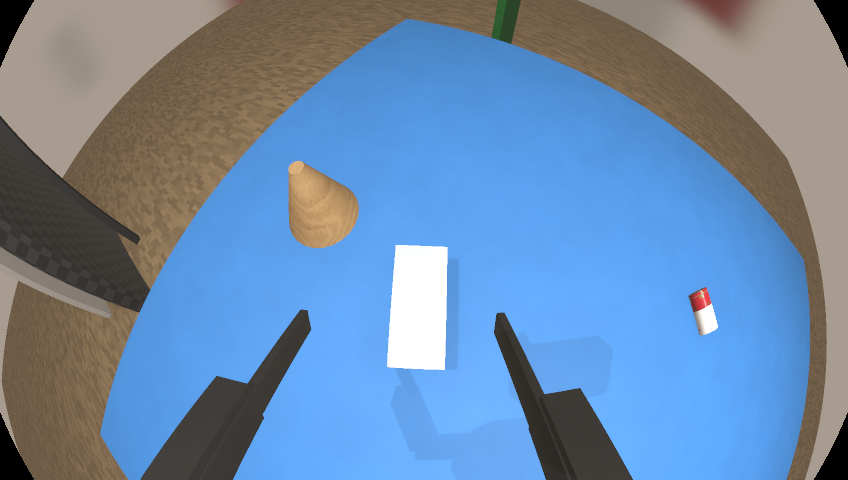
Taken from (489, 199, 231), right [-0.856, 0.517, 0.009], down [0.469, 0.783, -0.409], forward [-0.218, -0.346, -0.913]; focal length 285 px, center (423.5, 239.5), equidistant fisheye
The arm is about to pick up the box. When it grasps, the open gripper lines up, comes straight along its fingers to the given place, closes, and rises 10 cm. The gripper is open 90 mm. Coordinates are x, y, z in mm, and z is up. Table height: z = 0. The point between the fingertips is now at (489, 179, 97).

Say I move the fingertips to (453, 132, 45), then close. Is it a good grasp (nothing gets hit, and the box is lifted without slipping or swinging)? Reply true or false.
false
